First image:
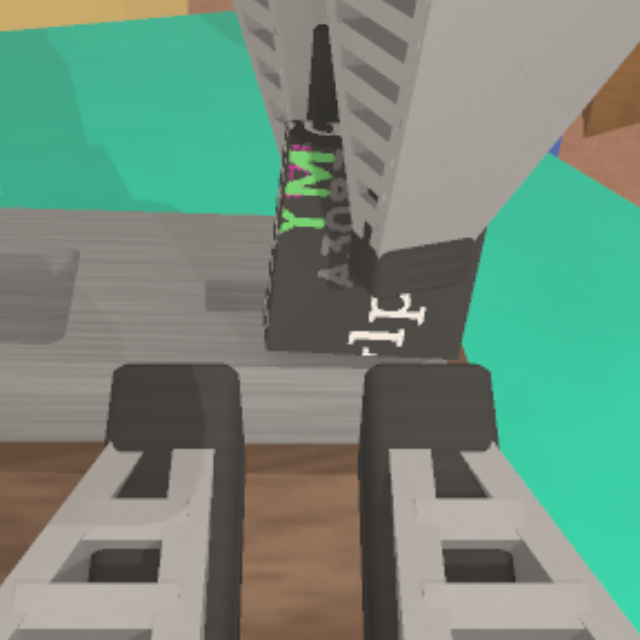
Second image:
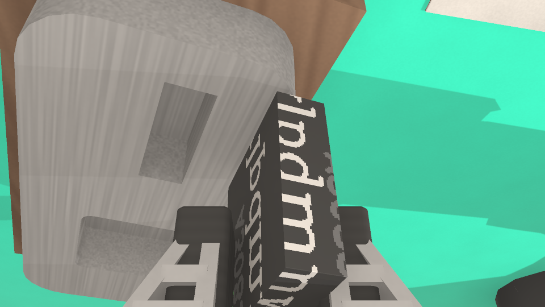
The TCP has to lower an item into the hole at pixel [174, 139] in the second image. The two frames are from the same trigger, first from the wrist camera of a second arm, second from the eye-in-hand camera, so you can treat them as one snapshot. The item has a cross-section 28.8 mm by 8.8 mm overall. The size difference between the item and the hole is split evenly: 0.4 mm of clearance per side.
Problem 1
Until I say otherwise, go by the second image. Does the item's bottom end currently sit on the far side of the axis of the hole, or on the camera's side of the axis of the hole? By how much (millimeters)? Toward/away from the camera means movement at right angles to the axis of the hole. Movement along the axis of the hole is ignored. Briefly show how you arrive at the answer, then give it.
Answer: The second image: leading end at (271, 149), hole at (174, 139)
The first image: leading end at (359, 338), hole at (295, 296)
Let g be the gap along the axis, d the offset away from the second image's camera, and s the offset to the right in the second image
s ≈ 19.1 mm
In the second image it looks -1.2 mm out along the axis: 0.78 g + 0.63 d - 0.08 s = -1.2
In the first image it looks 10.1 mm across the axis (right is positive): -0.94 d + 0.34 s = 10.1
Solving: g = 3.5 mm, d = -3.8 mm
So: Camera's side, 3.8 mm
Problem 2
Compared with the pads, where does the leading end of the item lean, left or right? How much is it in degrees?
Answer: Left, 1 deg
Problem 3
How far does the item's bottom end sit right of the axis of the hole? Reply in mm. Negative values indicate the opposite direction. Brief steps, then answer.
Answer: Leading end at (271, 149), hole at (174, 139)
Gap along the axis ≈ 3.6 mm
Pushed straight in, it lands at (271, 135)
Its miss has a component of 96.9 px right
Scale that way ≈ 5.06 px/mm
Offset = 96.9 / 5.06 = 19.2 mm
So: 19.2
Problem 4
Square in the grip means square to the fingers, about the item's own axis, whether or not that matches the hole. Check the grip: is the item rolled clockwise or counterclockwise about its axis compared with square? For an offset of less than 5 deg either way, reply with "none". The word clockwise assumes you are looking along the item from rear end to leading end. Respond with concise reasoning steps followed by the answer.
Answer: Across its leading end, its midline runs from (250, 144) to (292, 154)
Square in the fingers, that would run from (248, 149) to (294, 148)
So it's rolled about 20° clockwise
So: Clockwise
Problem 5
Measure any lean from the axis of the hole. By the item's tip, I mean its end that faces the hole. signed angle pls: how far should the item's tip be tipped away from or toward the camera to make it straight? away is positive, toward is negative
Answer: -2°
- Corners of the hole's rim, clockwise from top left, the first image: (205, 279), (379, 283), (387, 314), (205, 310)
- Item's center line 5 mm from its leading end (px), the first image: (363, 311)
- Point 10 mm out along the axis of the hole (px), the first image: (299, 243)
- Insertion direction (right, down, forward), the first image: [-0.07, 0.88, 0.47]
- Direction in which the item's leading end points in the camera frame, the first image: [-0.12, 0.87, 0.48]
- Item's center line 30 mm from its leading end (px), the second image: (276, 297)
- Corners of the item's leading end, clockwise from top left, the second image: (277, 90), (324, 103), (267, 195), (228, 187)
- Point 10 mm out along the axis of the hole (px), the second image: (167, 180)
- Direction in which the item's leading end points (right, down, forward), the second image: [-0.03, -0.76, 0.65]
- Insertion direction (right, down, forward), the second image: [0.00, -0.78, 0.62]
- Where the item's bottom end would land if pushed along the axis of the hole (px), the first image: (356, 358)
